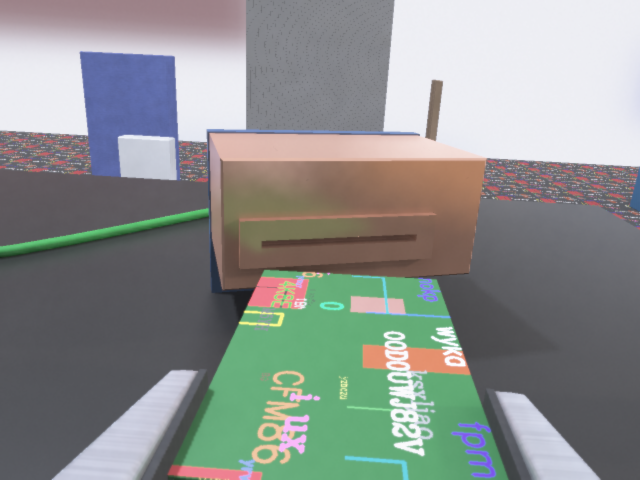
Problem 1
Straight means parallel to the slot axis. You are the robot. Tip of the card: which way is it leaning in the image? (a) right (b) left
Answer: a

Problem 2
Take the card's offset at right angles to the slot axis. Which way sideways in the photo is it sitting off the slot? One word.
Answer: left

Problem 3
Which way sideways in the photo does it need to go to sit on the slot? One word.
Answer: right

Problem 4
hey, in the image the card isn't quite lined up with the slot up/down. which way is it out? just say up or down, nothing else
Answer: down
